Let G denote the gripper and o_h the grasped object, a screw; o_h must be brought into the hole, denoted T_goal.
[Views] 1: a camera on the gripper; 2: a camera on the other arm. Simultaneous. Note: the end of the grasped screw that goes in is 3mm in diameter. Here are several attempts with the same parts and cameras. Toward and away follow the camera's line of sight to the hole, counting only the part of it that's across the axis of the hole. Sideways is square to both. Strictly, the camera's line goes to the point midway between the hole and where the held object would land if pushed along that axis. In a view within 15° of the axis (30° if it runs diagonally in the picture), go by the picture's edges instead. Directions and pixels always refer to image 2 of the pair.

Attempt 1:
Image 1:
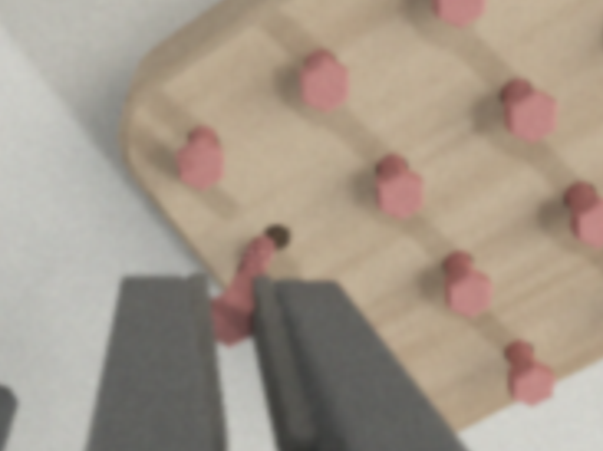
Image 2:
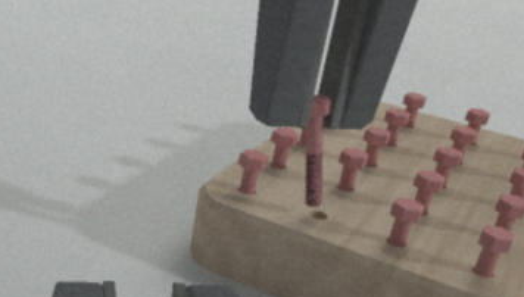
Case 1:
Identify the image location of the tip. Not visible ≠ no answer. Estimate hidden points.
[313, 203]

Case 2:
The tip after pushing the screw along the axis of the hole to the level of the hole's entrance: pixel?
[310, 216]

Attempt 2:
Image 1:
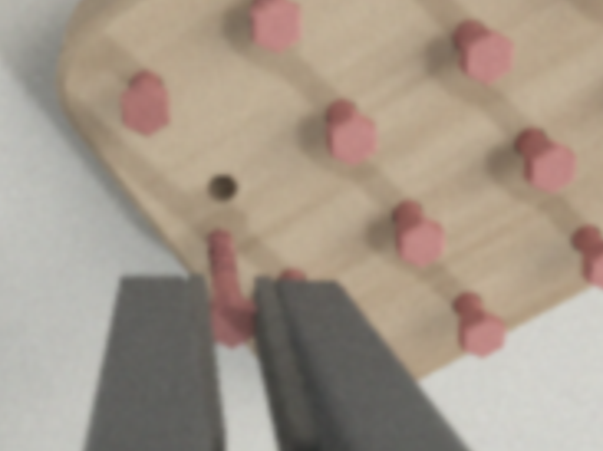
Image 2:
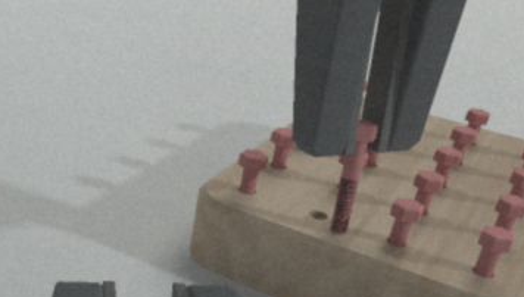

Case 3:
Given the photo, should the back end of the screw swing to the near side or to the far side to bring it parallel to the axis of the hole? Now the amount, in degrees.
Near side, 3 deg

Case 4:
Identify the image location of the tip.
[338, 230]

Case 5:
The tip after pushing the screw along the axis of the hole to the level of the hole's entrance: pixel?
[338, 232]

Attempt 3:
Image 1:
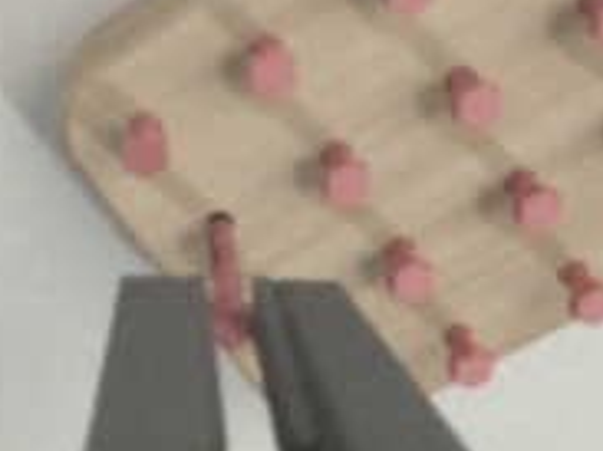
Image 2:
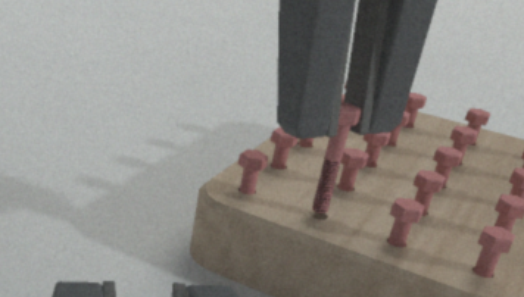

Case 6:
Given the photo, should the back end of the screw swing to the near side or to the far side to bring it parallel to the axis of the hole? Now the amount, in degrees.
0 deg

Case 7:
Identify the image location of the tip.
[319, 209]

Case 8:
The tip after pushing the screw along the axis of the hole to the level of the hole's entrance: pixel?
[318, 215]

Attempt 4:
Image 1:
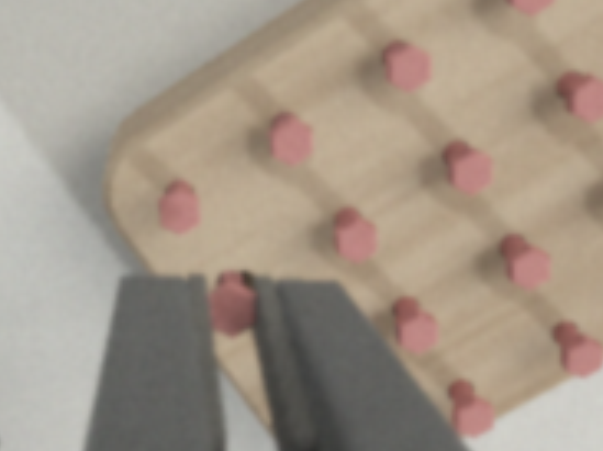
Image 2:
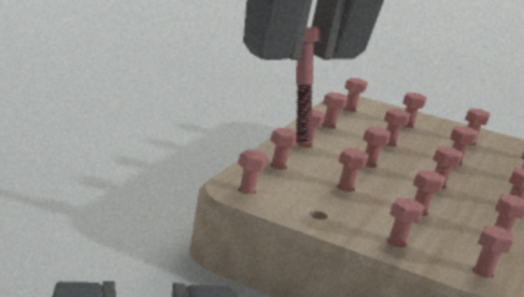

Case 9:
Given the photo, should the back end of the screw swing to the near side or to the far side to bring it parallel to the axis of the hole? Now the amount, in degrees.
Near side, 11 deg

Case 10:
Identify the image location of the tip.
[303, 142]

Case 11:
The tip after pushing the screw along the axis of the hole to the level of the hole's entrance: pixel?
[289, 202]

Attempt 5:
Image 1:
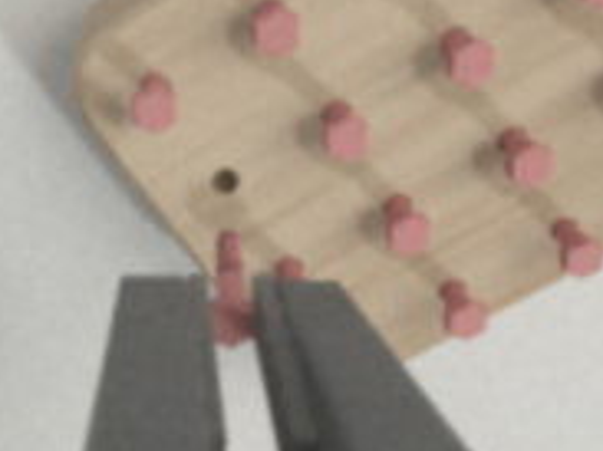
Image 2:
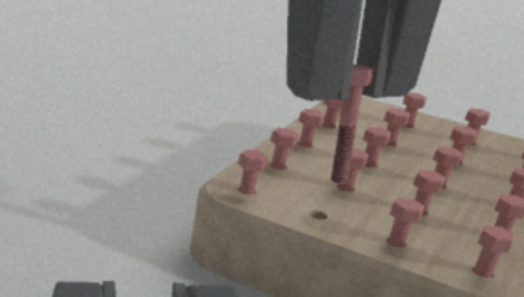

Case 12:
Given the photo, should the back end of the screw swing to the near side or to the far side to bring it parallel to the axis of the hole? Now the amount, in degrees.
Near side, 2 deg

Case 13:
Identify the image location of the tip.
[339, 180]

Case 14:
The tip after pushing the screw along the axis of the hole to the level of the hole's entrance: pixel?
[327, 223]
